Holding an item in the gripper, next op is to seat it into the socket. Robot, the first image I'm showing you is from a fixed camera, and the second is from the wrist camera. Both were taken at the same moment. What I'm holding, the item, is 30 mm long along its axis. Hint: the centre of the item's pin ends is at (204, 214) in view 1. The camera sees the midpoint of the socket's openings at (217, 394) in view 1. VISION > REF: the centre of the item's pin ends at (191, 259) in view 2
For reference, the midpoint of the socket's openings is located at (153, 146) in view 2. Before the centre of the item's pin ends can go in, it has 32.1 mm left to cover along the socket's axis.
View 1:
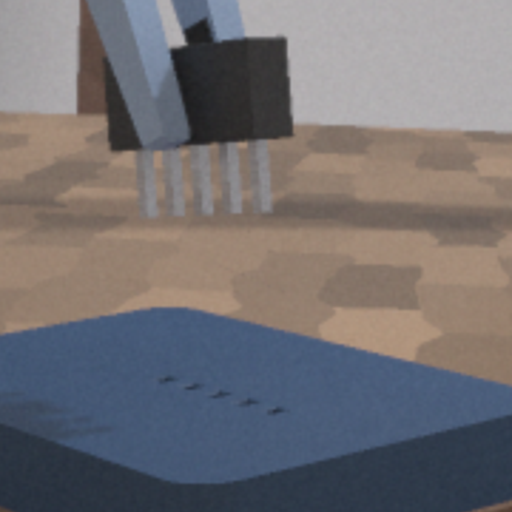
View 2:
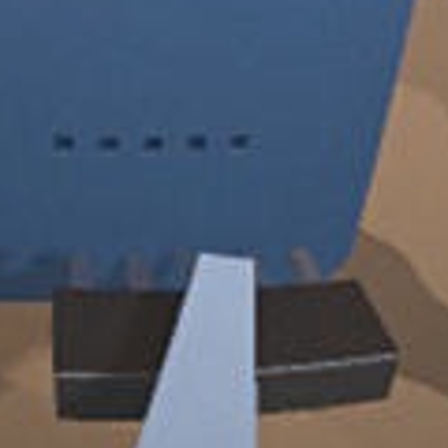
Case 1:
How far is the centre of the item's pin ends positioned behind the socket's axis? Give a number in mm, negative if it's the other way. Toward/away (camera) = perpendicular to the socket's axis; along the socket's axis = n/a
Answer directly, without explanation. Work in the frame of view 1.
2.1
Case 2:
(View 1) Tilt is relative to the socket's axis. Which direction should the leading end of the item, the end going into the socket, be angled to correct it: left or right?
left
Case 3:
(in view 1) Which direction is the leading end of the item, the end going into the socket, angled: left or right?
right
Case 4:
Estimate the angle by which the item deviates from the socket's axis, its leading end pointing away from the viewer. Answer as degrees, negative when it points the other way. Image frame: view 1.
-8
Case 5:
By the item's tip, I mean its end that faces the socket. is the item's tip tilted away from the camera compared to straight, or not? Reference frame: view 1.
no
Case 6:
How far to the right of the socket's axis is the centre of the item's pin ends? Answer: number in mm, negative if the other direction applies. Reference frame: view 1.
-1.5
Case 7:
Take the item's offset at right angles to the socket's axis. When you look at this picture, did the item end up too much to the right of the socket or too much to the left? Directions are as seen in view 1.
left
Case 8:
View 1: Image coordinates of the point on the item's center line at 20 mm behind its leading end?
(195, 103)
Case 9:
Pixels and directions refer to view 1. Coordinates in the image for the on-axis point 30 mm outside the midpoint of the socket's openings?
(213, 228)
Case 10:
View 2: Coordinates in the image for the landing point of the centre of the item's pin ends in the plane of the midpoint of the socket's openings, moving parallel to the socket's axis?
(138, 146)
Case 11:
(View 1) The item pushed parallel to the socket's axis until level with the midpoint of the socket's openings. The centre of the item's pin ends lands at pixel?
(208, 391)
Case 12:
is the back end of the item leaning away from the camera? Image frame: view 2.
no
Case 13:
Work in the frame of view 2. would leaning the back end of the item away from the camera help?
yes
